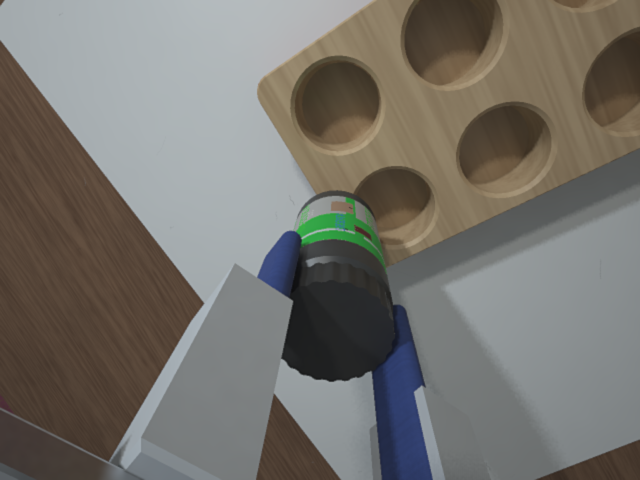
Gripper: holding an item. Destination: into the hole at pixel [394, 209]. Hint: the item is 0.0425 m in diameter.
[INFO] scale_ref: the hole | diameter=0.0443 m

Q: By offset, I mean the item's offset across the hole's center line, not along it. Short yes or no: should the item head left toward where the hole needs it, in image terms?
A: No
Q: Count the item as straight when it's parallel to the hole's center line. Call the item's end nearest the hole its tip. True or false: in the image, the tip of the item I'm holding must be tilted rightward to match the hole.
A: True
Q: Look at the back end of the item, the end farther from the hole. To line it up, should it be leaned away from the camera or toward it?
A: Toward it
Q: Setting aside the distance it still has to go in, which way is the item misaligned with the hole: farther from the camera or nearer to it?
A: Farther
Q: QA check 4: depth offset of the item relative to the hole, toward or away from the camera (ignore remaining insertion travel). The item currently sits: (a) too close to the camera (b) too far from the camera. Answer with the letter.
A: b
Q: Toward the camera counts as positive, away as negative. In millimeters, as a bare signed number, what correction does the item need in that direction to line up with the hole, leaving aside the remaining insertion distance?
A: 4.0
